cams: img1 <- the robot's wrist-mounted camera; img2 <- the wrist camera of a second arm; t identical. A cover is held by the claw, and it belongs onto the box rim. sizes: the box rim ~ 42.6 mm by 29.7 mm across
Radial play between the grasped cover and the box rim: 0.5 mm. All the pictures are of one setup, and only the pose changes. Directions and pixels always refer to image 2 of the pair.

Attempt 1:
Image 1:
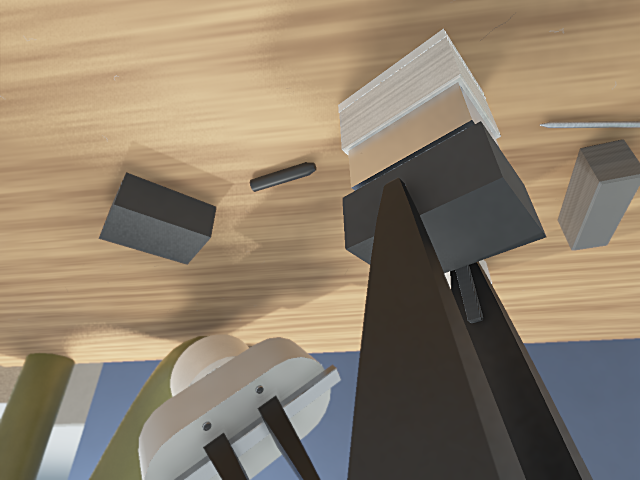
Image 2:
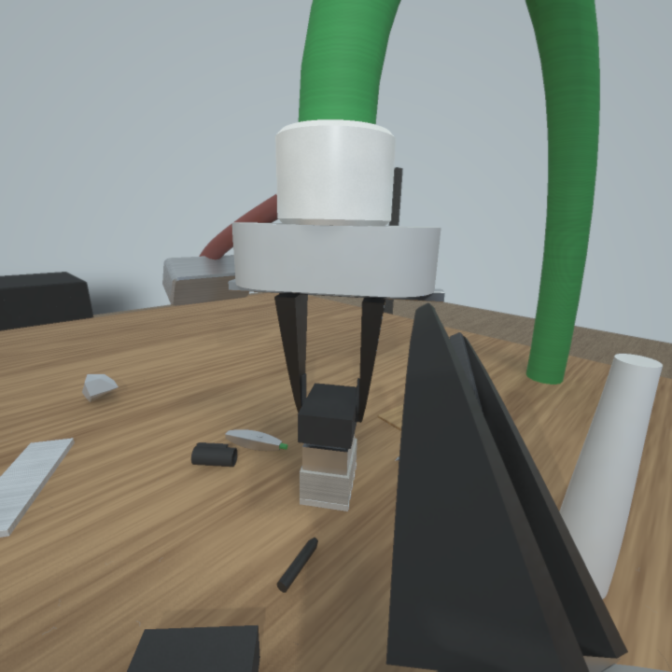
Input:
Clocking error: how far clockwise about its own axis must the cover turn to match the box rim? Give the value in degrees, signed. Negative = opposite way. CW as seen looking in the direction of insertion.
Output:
0
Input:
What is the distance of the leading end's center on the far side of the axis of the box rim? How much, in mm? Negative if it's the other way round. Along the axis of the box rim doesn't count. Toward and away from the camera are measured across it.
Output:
0.0
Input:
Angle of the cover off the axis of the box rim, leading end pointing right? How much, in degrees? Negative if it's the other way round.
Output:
0
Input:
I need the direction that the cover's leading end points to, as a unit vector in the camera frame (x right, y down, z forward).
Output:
[-0.02, 0.95, 0.30]
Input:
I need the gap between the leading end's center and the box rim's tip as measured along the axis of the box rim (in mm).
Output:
4.3 mm

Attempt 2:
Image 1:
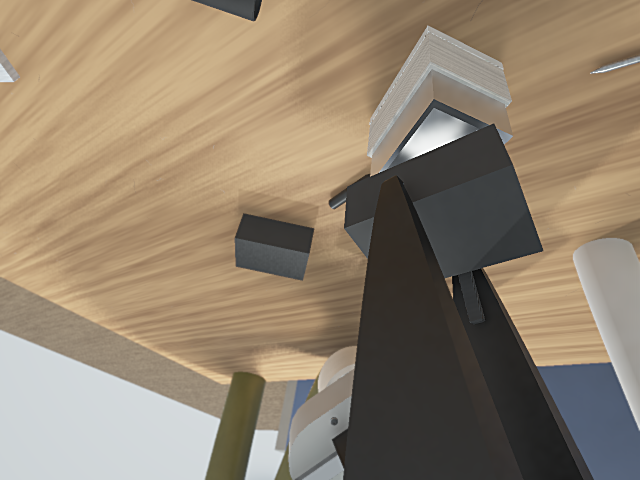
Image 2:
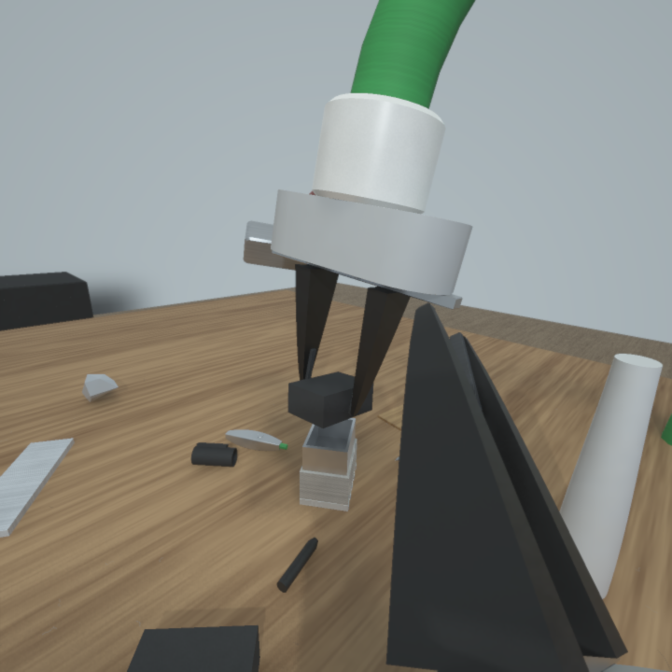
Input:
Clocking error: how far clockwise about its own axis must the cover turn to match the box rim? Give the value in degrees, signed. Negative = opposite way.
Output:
-35
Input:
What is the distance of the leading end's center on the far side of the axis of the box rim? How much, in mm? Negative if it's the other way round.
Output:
-0.2
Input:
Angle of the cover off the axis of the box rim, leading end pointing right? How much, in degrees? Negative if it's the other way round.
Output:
-1
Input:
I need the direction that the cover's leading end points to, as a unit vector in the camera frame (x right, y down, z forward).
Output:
[-0.04, 0.99, 0.17]
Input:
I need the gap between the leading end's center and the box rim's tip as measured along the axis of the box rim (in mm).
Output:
15.9 mm

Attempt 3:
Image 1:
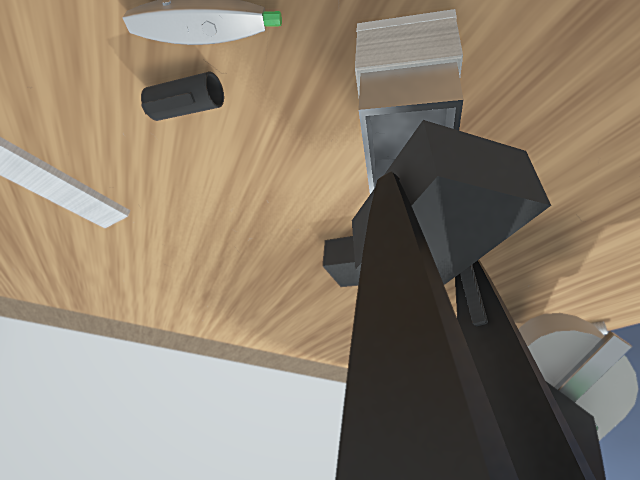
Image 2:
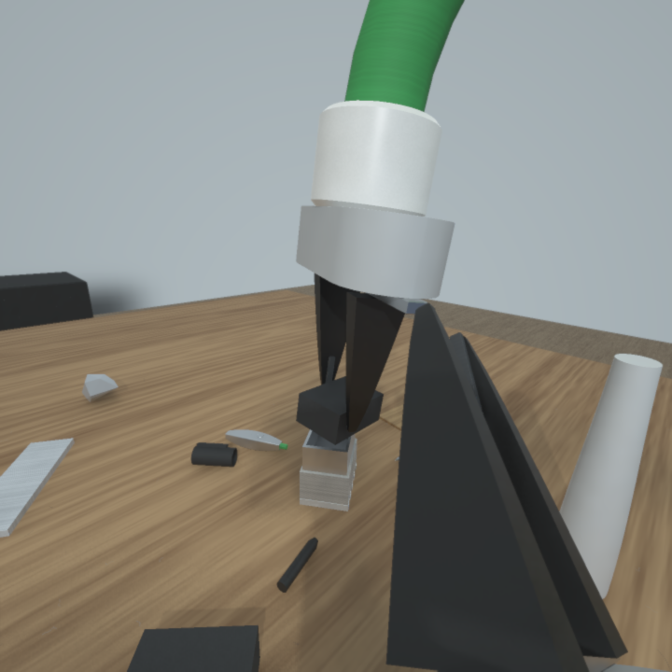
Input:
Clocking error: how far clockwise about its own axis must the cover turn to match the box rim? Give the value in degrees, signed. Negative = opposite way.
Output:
-31
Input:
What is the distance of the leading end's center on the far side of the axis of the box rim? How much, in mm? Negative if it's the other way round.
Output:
-4.5
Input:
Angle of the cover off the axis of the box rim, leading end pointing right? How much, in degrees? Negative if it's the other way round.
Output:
-6
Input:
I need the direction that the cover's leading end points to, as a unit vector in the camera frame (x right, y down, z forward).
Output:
[-0.13, 0.95, 0.30]
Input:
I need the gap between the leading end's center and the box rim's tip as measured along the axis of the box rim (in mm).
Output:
11.4 mm

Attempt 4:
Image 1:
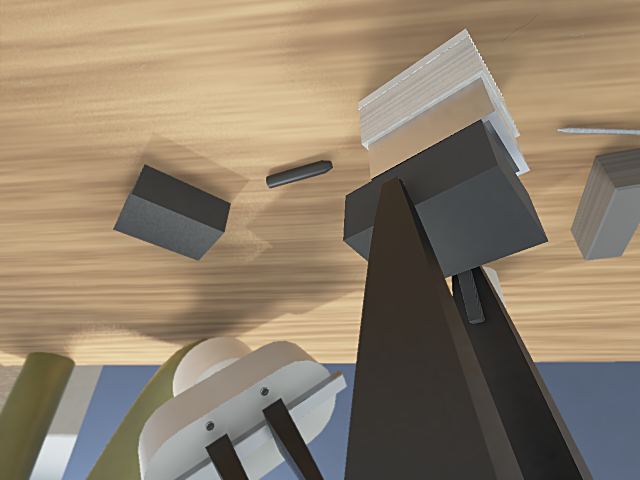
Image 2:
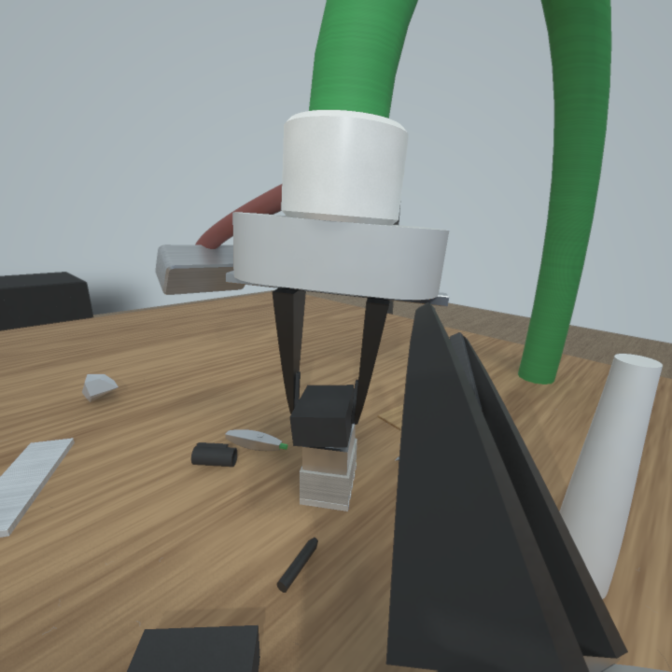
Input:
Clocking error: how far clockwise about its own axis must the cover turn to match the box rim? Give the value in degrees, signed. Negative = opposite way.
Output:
1
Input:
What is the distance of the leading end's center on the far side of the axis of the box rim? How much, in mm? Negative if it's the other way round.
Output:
-5.2
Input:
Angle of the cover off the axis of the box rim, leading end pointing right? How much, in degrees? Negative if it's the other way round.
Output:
5
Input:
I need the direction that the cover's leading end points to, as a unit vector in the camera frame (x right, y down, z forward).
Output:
[0.07, 0.96, 0.28]
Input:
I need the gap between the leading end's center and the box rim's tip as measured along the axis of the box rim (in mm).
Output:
6.8 mm
